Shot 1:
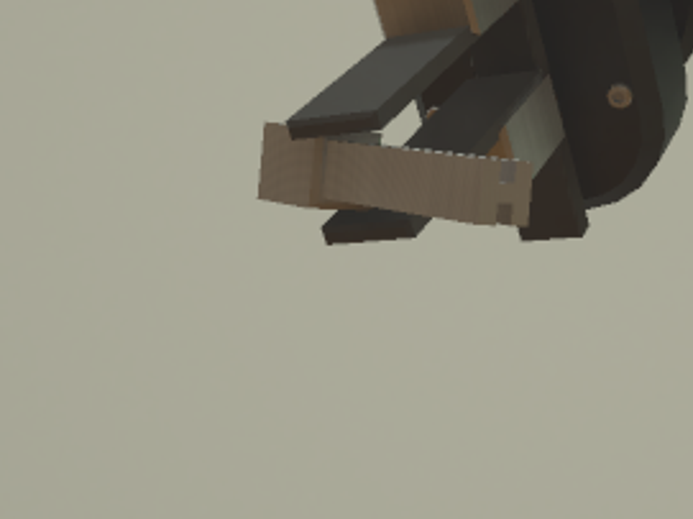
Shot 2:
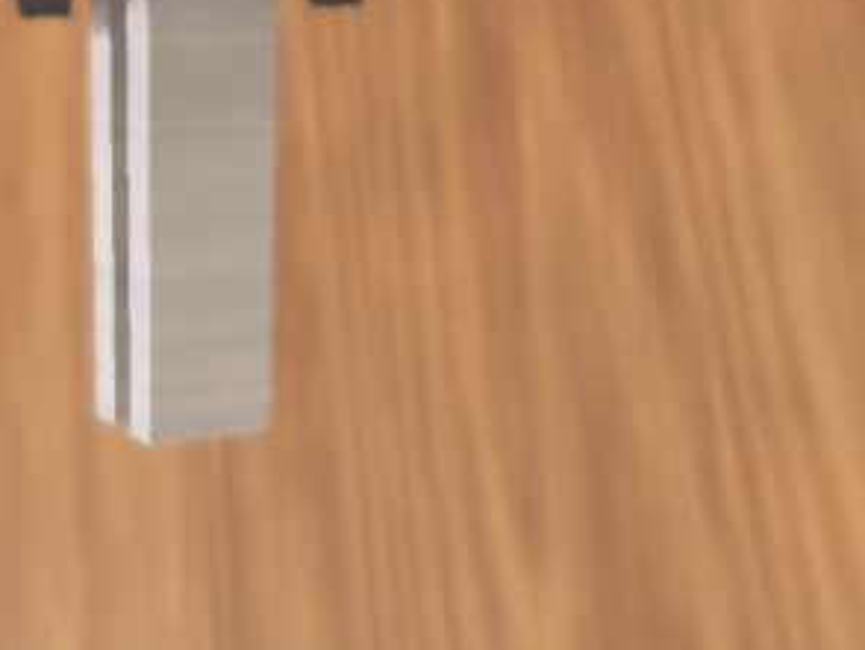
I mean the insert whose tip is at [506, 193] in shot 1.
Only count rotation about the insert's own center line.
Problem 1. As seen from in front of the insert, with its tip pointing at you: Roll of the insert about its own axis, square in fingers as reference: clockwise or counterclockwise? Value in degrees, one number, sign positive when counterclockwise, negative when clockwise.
-27.6
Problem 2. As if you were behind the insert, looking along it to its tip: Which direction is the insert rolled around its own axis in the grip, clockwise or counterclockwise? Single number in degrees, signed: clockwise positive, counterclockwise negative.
-27.6
